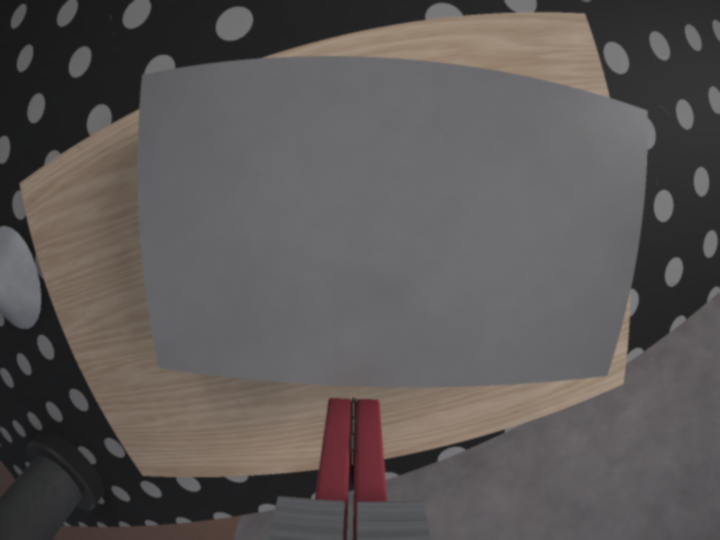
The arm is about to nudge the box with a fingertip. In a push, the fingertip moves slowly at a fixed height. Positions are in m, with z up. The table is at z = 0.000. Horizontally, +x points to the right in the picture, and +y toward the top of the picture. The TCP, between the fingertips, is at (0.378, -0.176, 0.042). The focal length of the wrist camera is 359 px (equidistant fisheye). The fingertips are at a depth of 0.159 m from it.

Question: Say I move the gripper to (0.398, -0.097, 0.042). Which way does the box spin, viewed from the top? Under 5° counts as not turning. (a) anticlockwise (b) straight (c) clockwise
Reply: b
